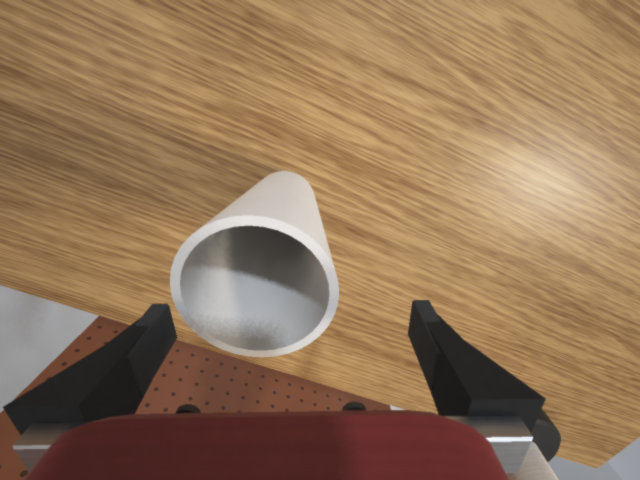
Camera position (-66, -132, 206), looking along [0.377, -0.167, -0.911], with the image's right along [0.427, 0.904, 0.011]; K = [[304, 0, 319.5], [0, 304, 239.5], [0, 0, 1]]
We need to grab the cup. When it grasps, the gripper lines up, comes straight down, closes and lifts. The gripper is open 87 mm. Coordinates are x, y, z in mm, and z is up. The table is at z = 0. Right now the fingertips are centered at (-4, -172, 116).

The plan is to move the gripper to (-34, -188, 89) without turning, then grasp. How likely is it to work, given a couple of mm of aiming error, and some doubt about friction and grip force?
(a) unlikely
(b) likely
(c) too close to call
c

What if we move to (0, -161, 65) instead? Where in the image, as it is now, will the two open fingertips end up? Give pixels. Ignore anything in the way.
(237, 254) and (404, 252)

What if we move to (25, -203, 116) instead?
(154, 396) and (361, 393)

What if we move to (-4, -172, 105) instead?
(185, 302) and (401, 299)
